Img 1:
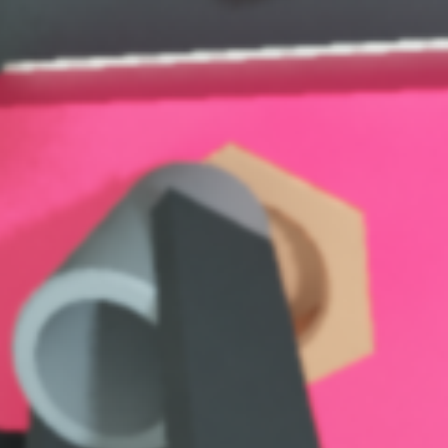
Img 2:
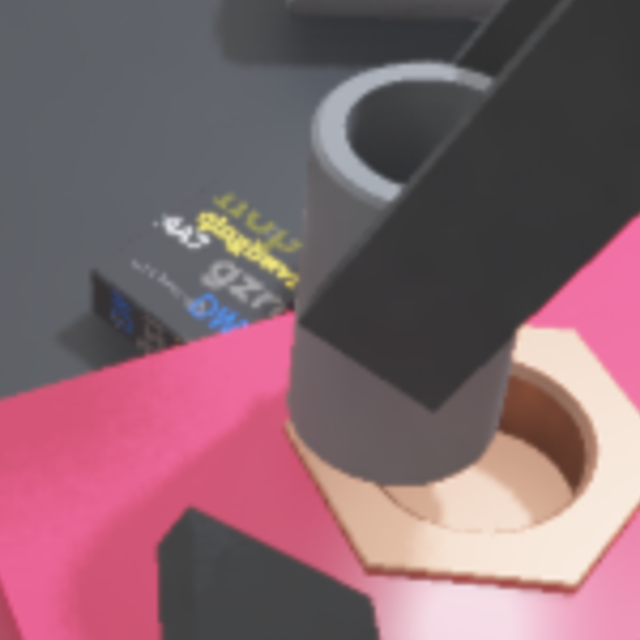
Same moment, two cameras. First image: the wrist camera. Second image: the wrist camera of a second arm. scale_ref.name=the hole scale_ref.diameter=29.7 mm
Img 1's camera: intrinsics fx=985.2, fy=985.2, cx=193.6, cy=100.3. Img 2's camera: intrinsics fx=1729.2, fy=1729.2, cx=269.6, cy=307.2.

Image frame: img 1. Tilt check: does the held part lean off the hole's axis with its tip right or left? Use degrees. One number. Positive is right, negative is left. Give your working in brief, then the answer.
Tip at [193, 235]
30 mm back along its center line: [144, 310]
If it were straight, that would be at [134, 304]
The difference has a component of 9.6 px right
At about 6.05 px/mm, that's 9.6 / 6.05 = 1.6 mm
Its back end leans asin(1.6 / 30) = 3° that way, so its tip points left
Answer: -3

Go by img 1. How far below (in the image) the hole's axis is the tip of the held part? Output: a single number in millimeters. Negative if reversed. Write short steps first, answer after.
Tip at [193, 235], hole at [242, 282]
Gap along the axis ≈ 1.0 mm
Pushed straight in, it lands at [195, 233]
Its miss has a component of 42.9 px up in the image
Scale that way ≈ 5.02 px/mm
Offset = 42.9 / 5.02 = 8.5 mm
Answer: -8.5

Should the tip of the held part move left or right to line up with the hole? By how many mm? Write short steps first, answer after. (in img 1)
Tip at [193, 235], hole at [242, 282]
Gap along the axis ≈ 1.0 mm
Pushed straight in, it lands at [195, 233]
Its miss has a component of 48.3 px left
Scale that way ≈ 5.23 px/mm
Offset = 48.3 / 5.23 = 9.2 mm
Answer: 9.2 mm right
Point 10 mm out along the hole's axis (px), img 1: [228, 305]
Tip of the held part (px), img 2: [392, 404]
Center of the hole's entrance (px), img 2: [477, 439]
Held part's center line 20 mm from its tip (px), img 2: [409, 300]
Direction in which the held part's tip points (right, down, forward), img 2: [-0.06, 0.71, 0.70]
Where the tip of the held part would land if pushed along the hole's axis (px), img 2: [392, 409]
